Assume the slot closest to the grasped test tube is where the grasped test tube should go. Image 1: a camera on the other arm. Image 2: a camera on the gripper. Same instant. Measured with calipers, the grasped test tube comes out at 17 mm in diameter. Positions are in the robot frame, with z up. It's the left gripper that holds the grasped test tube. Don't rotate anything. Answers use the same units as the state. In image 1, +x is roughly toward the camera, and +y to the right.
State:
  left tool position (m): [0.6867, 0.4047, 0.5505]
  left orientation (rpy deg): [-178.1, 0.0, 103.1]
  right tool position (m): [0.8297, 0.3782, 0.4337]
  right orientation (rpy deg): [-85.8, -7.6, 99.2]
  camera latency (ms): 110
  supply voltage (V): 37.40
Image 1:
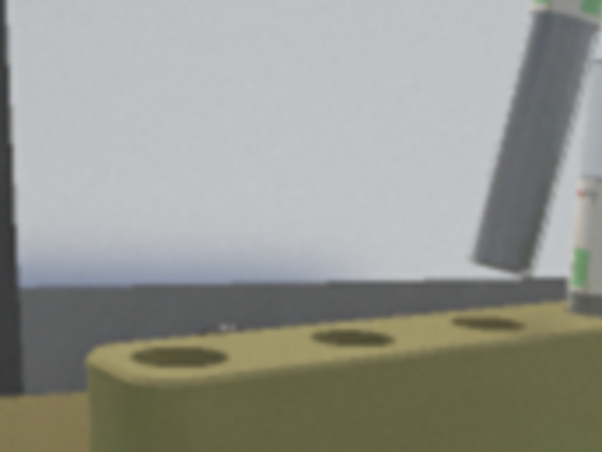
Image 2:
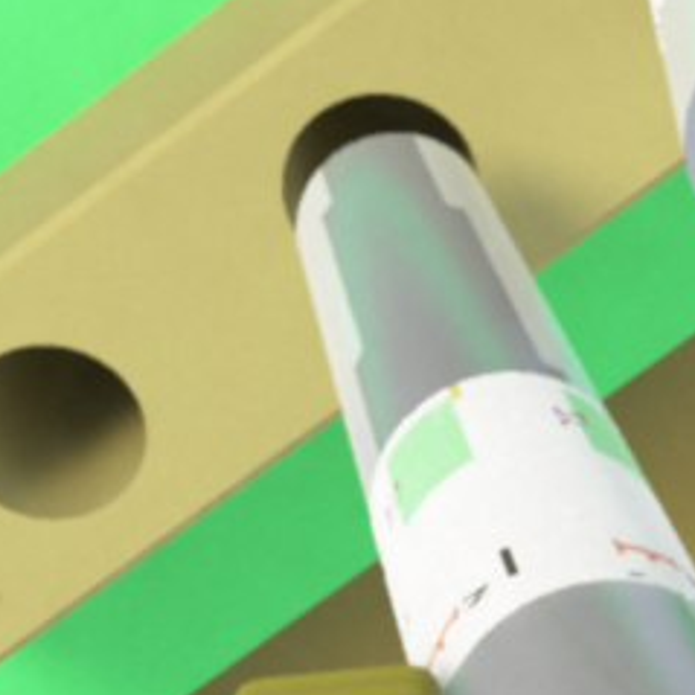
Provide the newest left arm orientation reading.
[-178.1, 0.0, 103.1]
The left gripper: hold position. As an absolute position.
[0.6867, 0.4047, 0.5505]
